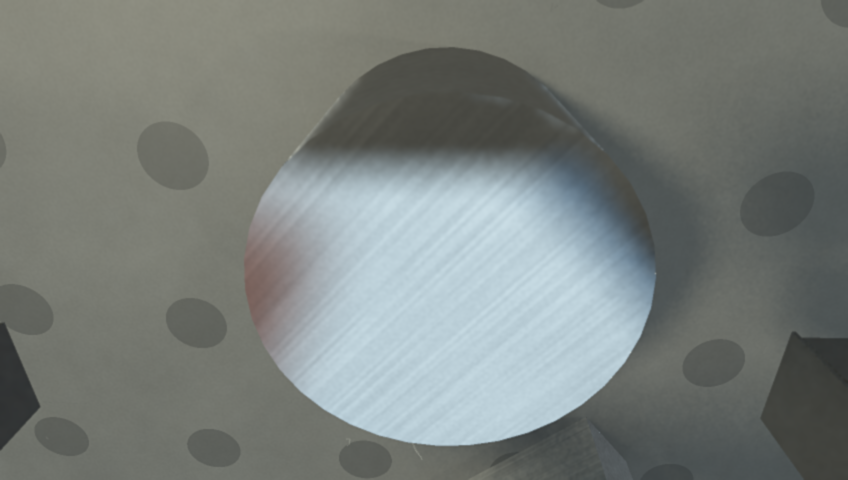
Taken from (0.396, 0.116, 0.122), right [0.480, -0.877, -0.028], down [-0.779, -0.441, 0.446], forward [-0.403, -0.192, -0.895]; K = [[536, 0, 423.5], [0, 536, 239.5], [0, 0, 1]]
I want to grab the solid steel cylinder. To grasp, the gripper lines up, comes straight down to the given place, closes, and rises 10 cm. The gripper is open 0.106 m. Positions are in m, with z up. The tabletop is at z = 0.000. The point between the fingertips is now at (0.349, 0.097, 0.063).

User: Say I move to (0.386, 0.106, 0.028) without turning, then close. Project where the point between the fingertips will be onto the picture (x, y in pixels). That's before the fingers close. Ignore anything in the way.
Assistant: (461, 63)

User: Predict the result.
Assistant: It slips out as the fingers close.

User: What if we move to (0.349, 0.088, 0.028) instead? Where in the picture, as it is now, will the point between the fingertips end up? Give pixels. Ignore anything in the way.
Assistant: (447, 277)

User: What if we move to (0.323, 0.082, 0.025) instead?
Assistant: (414, 368)

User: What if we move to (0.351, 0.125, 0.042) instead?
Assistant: (257, 213)

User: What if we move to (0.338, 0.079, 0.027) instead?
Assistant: (458, 333)
